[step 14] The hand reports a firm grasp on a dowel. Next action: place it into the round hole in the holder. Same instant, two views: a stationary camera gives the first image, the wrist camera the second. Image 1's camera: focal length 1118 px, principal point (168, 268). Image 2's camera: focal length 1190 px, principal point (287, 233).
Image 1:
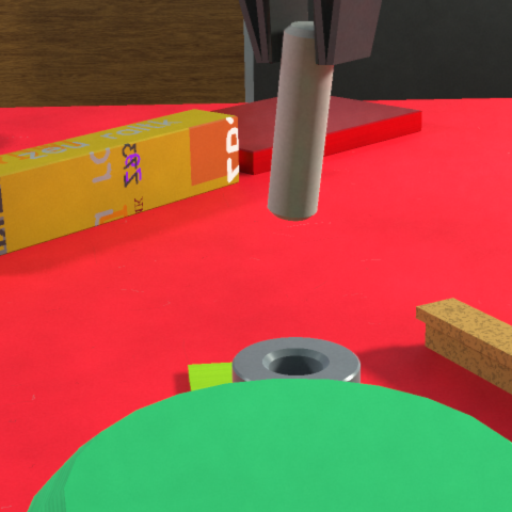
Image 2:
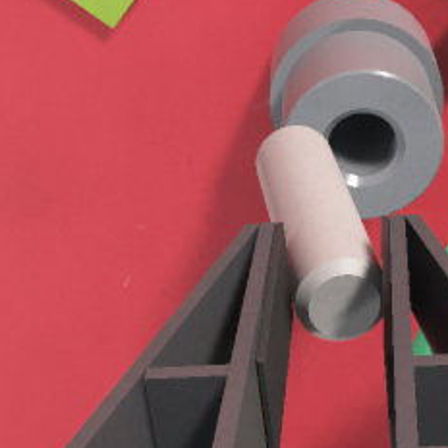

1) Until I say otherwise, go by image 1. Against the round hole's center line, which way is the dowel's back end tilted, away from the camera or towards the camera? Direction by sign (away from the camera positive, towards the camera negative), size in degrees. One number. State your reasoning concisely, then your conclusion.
Tip at (291, 213)
30 mm back along its center line: (307, 65)
If it were straight, that would be at (290, 62)
The difference has a component of 2.4 px towards the camera
At about 0.87 px/mm, that's 2.4 / 0.87 = 2.8 mm
Its back end leans asin(2.8 / 30) = 5° that way, so its tip points away from the camera
So: -5
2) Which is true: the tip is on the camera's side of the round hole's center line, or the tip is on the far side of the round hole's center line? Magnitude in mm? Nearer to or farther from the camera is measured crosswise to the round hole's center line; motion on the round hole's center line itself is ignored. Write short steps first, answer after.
Image 1: tip at (291, 213), round hole at (295, 361)
Image 2: tip at (292, 157), round hole at (362, 148)
Let g be the gap along the axis, d the offset away from image 1's camera, and s the offset to the right in image 1
s ≈ -0.6 mm
In image 1 it looks 29.2 mm out along the axis: 0.91 g + 0.41 d = 29.2
In image 2 it looks 0.0 mm out along the axis: 0.41 g - 0.74 d - 0.53 s = 0.0
Solving: g = 25.5 mm, d = 14.6 mm
So: 14.6 mm to the far side
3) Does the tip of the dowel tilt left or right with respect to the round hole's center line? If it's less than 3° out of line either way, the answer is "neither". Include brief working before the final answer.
Tip at (291, 213)
30 mm back along its center line: (307, 65)
If it were straight, that would be at (290, 62)
The difference has a component of 16.4 px right
At about 5.34 px/mm, that's 16.4 / 5.34 = 3.1 mm
Its back end leans asin(3.1 / 30) = 6° that way, so its tip points left
So: Left
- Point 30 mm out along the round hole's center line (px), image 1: (294, 213)
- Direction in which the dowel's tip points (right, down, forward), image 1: [-0.05, 0.90, 0.43]
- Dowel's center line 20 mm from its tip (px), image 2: (317, 227)
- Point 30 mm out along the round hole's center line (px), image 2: (375, 242)
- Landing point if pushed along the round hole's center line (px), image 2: (292, 86)
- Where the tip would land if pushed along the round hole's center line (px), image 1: (292, 332)
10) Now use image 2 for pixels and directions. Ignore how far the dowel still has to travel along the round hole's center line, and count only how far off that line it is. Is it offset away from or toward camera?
Toward
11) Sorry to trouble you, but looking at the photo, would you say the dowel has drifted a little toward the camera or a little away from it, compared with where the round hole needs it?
toward
